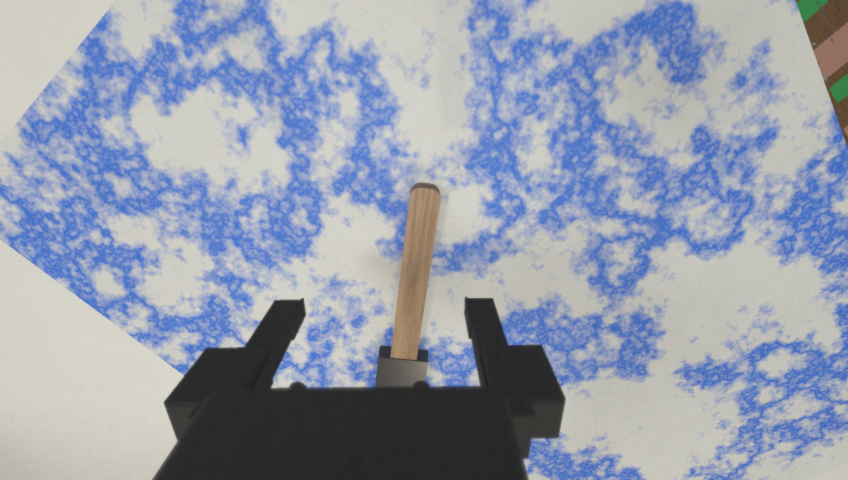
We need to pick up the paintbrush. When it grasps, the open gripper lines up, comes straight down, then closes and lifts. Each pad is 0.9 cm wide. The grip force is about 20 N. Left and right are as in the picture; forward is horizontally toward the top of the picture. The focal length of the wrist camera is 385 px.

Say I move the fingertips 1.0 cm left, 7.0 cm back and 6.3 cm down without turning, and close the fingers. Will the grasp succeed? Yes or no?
Yes

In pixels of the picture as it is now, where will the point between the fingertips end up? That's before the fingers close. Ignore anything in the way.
(381, 341)

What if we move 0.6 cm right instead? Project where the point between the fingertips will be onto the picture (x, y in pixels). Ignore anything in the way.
(397, 305)
